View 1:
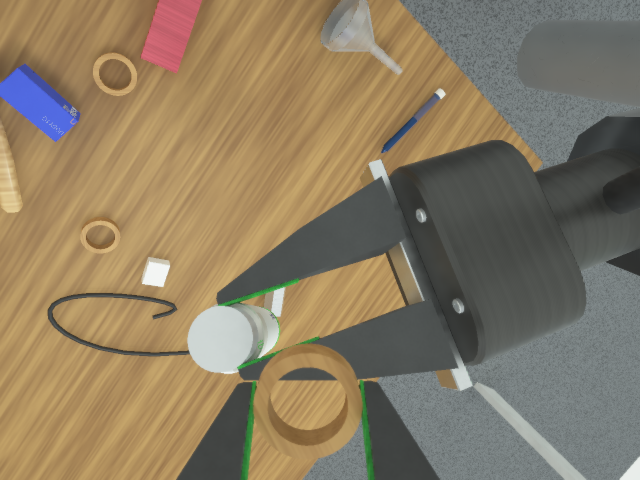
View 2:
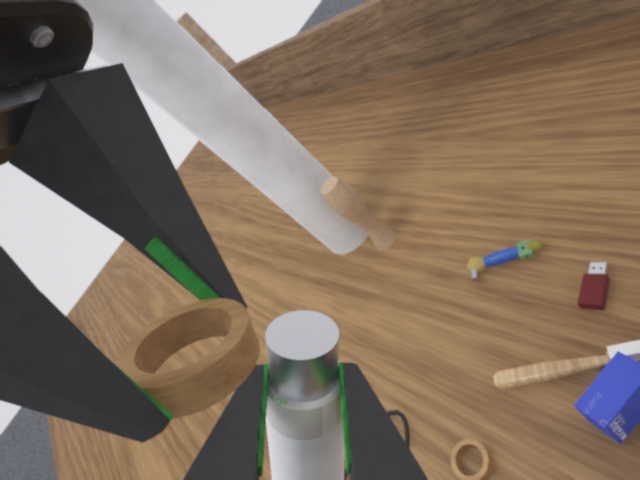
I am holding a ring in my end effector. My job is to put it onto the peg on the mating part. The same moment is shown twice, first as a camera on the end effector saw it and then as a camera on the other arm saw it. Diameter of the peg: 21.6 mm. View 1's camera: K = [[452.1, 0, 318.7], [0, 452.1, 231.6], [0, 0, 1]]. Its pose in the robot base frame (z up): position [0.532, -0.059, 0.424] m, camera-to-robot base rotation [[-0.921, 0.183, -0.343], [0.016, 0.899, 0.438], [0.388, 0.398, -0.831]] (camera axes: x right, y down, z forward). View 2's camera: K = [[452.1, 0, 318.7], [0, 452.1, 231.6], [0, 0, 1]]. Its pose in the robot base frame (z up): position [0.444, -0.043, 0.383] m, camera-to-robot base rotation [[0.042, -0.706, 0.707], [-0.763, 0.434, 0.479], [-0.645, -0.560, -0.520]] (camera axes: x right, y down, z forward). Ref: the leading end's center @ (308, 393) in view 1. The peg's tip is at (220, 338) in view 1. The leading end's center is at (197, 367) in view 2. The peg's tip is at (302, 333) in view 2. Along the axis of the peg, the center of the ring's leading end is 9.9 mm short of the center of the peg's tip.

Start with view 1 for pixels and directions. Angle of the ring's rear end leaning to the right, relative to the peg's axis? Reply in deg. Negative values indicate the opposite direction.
0
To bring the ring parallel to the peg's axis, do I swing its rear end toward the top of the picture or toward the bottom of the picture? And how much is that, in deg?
14° up
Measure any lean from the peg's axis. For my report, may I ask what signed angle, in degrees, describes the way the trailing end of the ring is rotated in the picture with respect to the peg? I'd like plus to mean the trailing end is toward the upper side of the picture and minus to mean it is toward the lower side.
-14°
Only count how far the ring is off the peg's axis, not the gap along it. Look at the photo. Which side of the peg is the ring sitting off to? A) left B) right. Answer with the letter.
B
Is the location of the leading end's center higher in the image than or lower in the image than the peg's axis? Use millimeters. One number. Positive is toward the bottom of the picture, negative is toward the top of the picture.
+16
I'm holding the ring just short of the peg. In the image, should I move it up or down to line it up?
up
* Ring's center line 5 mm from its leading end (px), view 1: (308, 400)
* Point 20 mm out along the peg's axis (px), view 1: (206, 341)
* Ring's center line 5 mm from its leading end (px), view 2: (190, 351)
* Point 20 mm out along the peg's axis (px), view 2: (299, 276)
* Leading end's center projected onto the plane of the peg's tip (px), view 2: (203, 396)
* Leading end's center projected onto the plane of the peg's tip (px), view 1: (308, 388)
